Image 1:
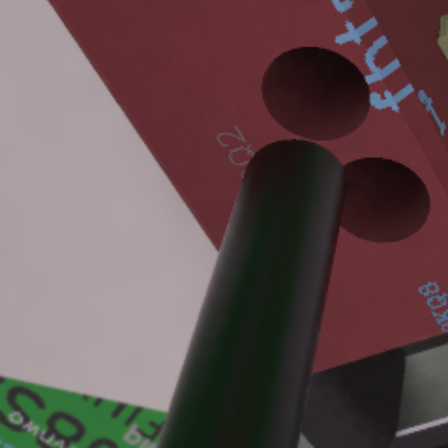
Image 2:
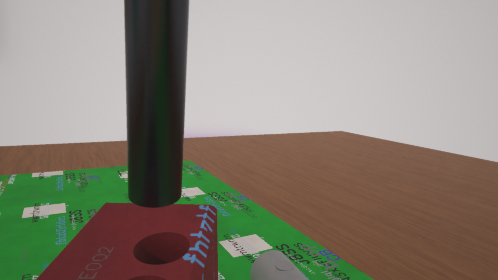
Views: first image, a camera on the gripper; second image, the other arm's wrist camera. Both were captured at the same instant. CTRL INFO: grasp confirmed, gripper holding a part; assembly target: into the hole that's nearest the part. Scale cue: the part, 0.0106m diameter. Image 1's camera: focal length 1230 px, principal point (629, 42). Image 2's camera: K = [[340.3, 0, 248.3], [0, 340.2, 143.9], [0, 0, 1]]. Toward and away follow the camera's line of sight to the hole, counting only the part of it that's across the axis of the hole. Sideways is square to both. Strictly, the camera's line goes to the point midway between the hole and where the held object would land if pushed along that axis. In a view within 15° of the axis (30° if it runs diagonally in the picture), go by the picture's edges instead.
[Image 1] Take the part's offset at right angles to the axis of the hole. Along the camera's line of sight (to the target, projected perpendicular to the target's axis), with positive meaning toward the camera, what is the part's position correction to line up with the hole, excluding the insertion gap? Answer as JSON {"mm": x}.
{"mm": 1.6}
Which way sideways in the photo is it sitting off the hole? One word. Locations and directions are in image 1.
right
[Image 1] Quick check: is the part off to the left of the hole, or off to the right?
It's off to the right.
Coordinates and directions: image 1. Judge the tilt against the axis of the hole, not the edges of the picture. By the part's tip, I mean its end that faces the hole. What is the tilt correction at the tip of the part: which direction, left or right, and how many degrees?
Right, 5°
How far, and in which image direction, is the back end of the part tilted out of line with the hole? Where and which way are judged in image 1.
5° to the right
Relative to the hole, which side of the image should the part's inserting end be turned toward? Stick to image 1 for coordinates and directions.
Right
